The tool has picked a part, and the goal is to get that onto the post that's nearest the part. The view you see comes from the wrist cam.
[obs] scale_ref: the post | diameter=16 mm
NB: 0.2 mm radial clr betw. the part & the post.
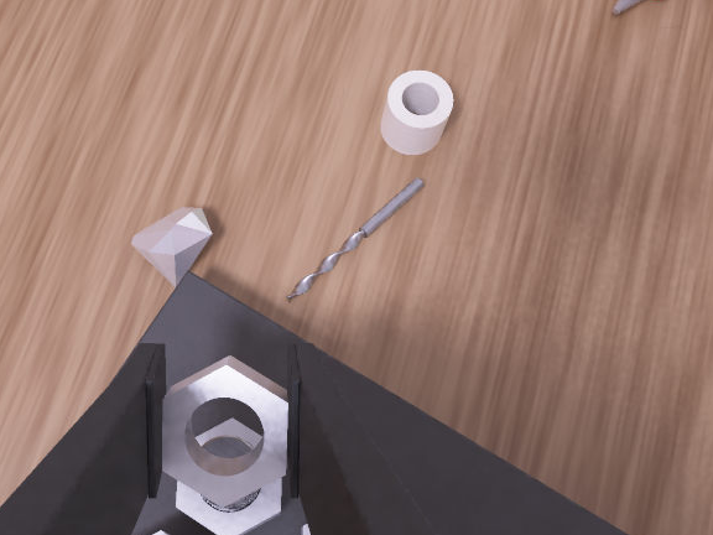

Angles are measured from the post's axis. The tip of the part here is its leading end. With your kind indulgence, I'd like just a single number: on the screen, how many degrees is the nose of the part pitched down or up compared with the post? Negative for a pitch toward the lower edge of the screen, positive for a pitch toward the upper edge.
+22°

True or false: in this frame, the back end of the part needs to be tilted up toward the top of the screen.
True

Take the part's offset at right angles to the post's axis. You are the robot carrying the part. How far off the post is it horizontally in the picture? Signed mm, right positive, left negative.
+0.7 mm

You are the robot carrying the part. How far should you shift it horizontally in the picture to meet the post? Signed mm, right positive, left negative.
-0.7 mm

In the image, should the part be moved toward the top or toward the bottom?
Bottom

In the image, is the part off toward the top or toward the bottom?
Top

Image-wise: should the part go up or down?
Down
